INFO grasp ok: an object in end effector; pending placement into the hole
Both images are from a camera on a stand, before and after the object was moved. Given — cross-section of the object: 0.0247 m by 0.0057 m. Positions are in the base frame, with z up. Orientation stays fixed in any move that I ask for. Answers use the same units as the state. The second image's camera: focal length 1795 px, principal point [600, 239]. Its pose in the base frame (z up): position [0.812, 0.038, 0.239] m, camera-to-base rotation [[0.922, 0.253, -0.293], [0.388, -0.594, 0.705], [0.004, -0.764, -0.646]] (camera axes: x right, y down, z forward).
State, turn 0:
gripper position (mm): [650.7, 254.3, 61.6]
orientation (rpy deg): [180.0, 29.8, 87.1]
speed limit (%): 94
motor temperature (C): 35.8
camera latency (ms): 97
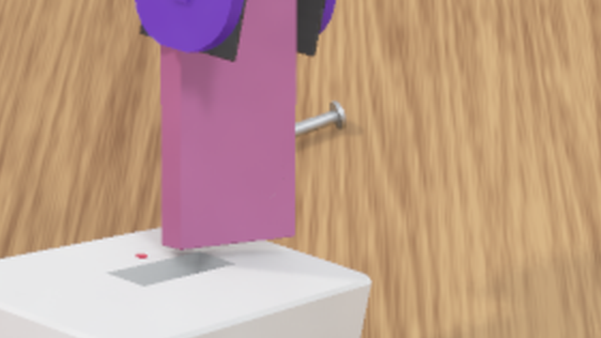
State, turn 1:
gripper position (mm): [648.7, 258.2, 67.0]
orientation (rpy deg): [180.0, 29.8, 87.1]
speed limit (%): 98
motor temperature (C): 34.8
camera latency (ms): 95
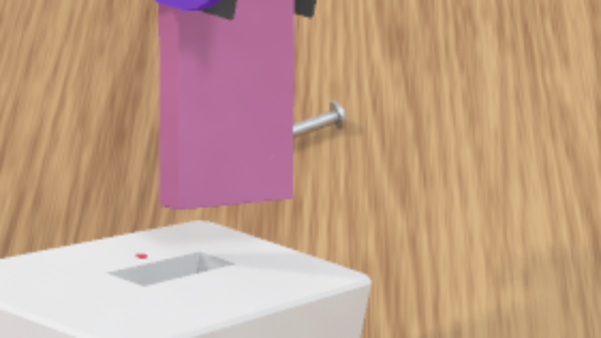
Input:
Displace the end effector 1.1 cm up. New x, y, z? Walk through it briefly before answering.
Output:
Now at [648.7, 258.2, 67.0]
Move by [0.0, 0.0, 11.0]
x: 648.7 + 0.0 = 648.7
y: 258.2 + 0.0 = 258.2
z: 67.0 + 11.0 = 78.0
Answer: [648.7, 258.2, 78.0]
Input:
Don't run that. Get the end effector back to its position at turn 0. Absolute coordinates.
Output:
[650.7, 254.3, 61.6]
